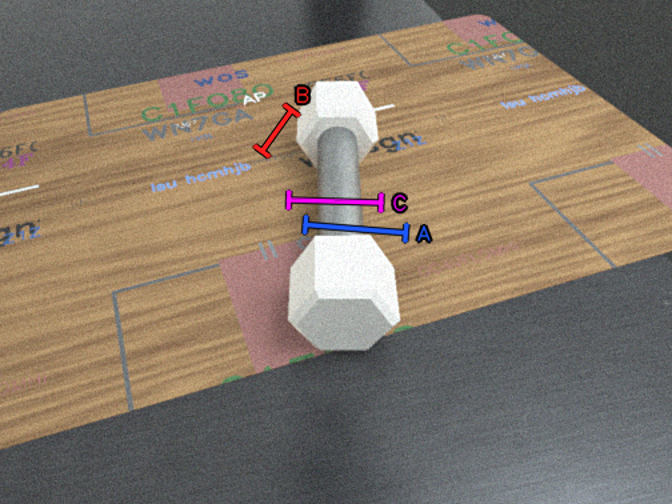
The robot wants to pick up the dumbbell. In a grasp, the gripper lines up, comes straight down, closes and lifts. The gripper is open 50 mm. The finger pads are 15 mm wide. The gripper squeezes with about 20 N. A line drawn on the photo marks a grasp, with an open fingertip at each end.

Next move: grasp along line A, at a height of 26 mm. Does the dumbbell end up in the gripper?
No.
